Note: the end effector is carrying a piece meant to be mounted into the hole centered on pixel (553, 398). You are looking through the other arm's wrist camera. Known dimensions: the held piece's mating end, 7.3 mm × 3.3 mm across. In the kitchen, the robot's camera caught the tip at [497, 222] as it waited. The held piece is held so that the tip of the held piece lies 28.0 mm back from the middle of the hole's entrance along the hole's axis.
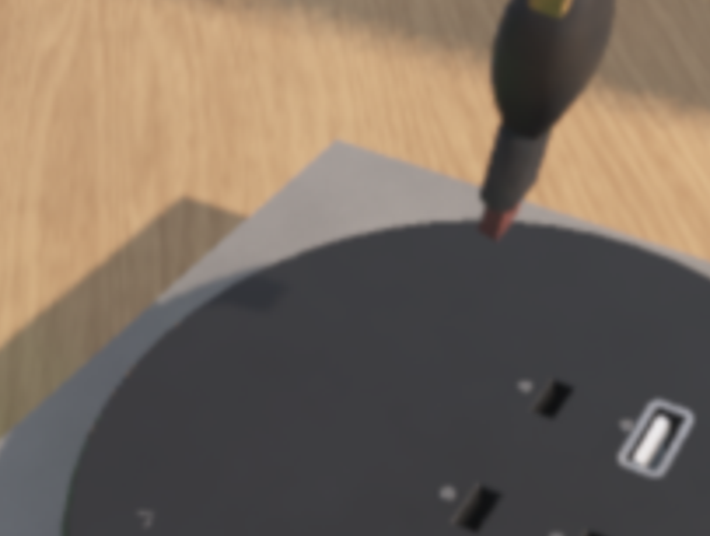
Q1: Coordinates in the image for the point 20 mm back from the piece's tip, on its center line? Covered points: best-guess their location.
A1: [526, 125]

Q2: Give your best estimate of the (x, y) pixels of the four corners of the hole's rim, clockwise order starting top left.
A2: [553, 378], [575, 386], [553, 419], [530, 410]

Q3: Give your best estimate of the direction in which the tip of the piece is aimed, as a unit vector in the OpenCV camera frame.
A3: [-0.22, 0.78, 0.59]

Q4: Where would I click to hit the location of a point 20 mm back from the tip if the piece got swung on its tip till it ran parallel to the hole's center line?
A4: [499, 111]

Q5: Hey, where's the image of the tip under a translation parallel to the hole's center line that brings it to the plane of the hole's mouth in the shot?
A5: [495, 362]

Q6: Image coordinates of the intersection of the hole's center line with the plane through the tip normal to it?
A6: [558, 256]

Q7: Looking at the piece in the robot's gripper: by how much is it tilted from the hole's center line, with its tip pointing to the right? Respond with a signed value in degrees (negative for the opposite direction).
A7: -11.5

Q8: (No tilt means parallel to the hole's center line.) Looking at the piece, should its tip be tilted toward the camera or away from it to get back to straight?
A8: toward

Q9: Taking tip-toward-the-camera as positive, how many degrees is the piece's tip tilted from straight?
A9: -7.6 degrees

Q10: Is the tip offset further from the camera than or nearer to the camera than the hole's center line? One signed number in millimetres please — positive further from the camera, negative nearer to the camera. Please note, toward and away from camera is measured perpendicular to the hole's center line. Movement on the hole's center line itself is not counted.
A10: +7.5

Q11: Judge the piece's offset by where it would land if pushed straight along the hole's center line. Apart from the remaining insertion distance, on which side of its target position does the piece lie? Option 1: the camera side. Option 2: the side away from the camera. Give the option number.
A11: 2

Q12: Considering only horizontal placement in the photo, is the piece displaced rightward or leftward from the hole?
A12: It's displaced leftward.

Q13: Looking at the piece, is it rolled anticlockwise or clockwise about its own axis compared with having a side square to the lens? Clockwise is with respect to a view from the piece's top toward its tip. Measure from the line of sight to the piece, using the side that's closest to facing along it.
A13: Clockwise

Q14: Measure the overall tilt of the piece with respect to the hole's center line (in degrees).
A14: 13.8
